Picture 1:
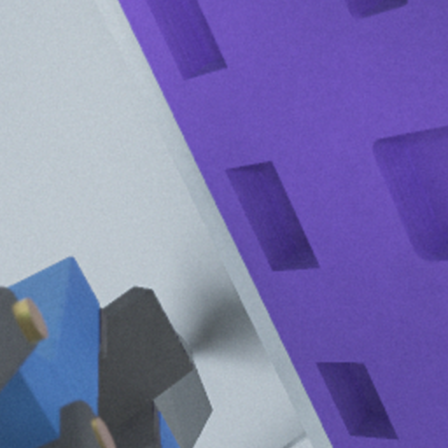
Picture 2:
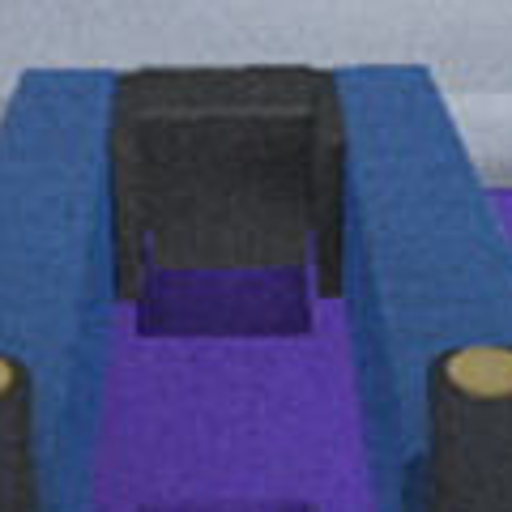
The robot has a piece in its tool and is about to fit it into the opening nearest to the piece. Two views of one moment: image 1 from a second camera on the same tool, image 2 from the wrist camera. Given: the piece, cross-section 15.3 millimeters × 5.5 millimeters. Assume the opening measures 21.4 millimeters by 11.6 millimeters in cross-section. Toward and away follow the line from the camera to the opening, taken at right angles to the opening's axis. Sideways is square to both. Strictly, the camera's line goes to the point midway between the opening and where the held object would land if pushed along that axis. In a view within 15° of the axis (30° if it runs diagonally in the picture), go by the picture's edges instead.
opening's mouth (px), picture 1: [272, 218]
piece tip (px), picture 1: [166, 325]
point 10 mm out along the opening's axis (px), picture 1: [238, 247]
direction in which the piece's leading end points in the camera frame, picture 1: [0.78, -0.56, 0.29]
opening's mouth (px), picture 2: [223, 292]
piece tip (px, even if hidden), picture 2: [227, 247]
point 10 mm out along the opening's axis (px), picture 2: [224, 270]
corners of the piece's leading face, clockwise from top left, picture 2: [157, 229], [297, 227], [298, 265], [156, 267]
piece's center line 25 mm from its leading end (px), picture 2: [225, 104]
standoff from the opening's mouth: 34.5 mm
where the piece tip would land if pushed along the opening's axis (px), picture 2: [224, 328]
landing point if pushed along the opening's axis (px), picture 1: [292, 215]
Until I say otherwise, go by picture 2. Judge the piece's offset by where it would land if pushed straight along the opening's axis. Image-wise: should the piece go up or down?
Up
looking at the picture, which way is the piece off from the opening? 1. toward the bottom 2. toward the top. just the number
1
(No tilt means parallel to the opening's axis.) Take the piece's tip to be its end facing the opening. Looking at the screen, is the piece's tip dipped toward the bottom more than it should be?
Yes
